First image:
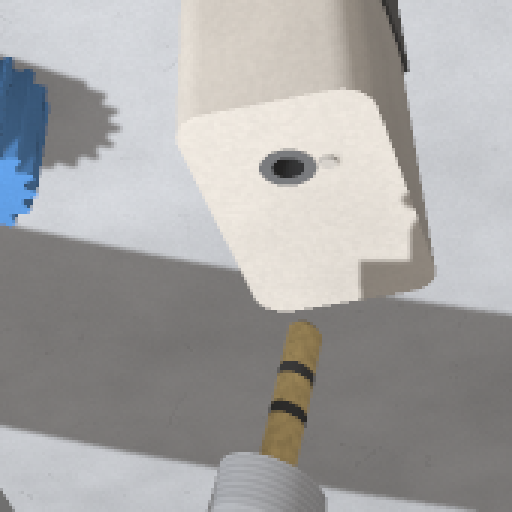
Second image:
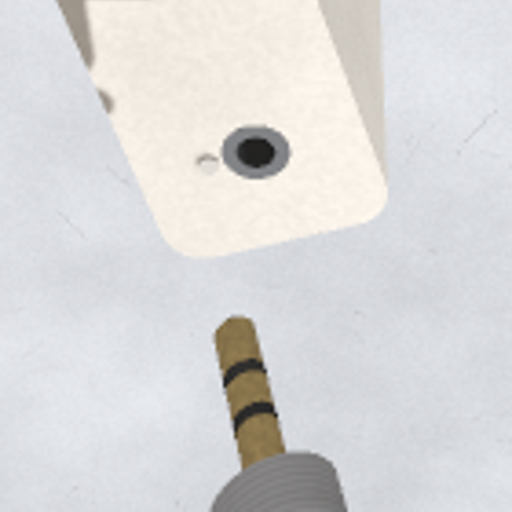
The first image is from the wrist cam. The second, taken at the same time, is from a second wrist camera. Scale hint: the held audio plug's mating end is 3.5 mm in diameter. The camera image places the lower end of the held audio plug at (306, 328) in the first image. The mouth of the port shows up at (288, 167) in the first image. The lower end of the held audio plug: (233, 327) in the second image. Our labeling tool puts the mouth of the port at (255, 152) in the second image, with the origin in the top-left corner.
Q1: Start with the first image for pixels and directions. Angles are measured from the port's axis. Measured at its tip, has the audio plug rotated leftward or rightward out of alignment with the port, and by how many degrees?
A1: Rightward, 17°

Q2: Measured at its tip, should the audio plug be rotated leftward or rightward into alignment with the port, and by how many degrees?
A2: Leftward, 17°

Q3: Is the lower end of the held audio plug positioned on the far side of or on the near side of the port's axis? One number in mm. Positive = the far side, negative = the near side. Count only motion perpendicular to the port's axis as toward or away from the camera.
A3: 0

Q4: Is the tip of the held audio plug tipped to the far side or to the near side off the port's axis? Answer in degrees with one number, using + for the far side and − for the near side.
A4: +2
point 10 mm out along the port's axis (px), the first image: (293, 255)
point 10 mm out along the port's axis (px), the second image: (249, 246)
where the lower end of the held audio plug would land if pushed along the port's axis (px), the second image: (246, 153)
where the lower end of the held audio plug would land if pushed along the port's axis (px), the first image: (296, 166)
